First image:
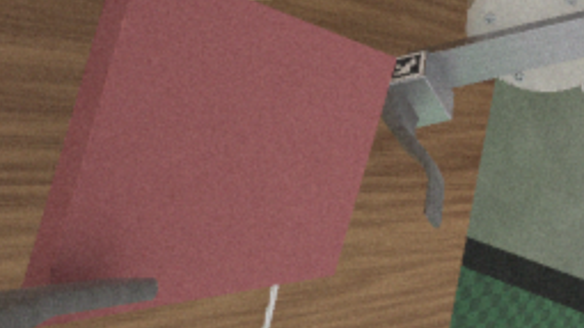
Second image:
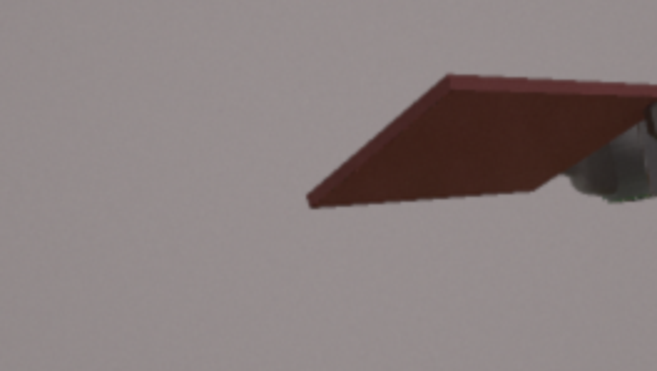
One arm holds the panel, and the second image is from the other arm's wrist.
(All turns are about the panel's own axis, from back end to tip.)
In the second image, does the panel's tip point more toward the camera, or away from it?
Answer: Toward
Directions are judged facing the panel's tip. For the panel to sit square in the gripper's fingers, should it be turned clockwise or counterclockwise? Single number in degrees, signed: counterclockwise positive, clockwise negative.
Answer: -16
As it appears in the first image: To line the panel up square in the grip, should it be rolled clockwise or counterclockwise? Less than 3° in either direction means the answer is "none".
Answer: Counterclockwise
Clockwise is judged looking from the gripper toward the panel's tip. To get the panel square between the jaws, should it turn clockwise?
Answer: No
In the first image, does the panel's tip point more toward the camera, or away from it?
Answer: Away
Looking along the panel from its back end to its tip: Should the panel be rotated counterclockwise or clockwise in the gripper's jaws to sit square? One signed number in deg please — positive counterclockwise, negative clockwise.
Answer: +16
